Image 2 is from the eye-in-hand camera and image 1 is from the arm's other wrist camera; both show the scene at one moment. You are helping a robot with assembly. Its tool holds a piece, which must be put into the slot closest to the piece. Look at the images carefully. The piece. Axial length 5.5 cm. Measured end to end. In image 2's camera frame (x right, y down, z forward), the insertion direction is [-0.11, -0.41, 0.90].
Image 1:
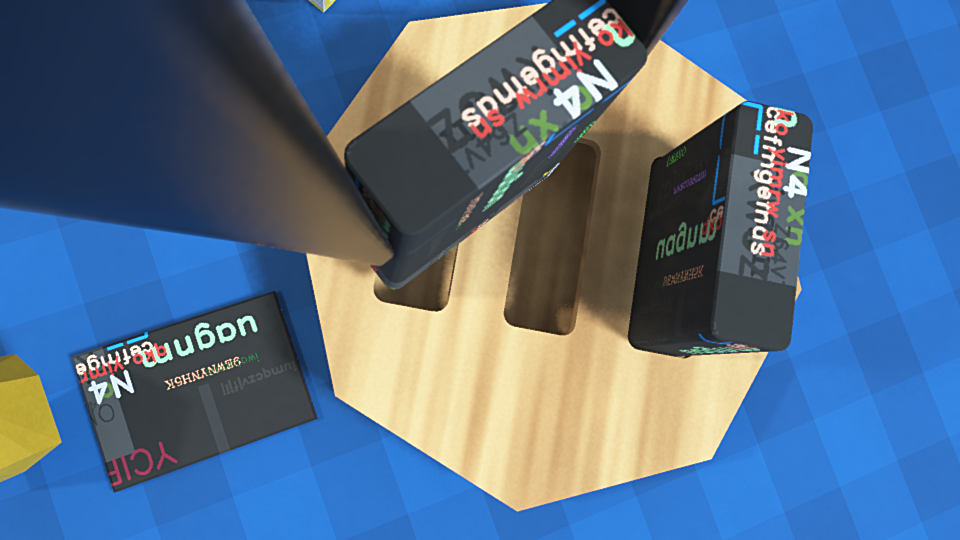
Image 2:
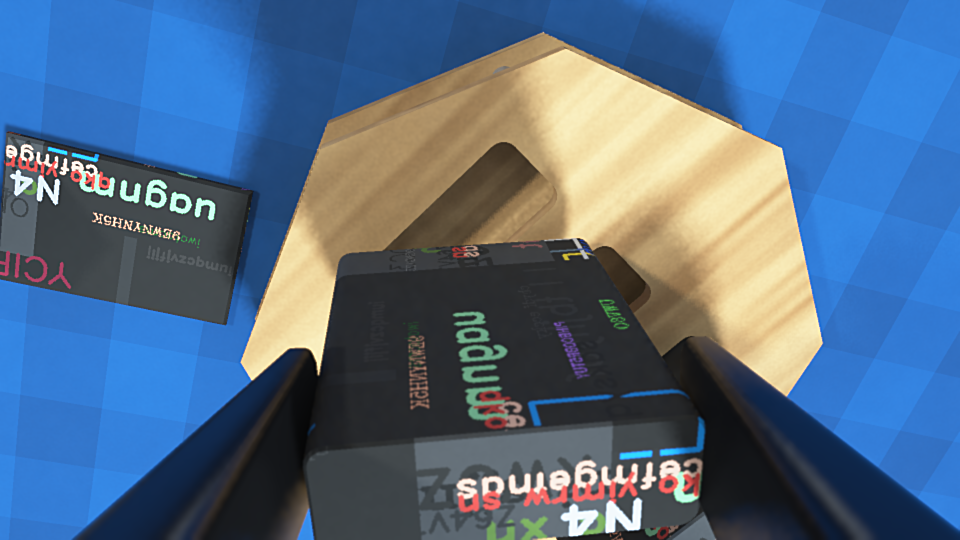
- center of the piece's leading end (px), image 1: (454, 201)
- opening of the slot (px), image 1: (427, 204)
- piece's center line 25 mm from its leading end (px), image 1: (471, 166)
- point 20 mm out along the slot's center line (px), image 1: (439, 181)
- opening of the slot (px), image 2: (444, 250)
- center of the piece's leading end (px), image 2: (466, 284)
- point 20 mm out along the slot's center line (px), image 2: (453, 300)
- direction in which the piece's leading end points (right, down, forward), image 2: [-0.10, -0.38, 0.92]
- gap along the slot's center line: 7.7 mm
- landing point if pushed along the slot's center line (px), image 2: (462, 266)
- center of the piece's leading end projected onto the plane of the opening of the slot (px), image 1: (449, 209)
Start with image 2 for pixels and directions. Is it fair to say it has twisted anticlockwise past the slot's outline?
No
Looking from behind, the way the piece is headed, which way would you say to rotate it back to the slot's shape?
Counterclockwise.
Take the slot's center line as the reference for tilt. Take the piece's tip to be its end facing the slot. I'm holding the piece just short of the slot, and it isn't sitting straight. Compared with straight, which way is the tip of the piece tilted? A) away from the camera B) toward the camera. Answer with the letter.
A
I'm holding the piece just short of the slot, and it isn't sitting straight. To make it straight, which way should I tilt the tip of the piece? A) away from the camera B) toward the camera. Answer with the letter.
B
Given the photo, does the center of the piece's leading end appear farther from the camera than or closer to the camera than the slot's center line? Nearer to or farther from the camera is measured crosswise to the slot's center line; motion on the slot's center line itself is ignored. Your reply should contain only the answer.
farther
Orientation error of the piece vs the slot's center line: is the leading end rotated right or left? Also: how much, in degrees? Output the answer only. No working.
0°
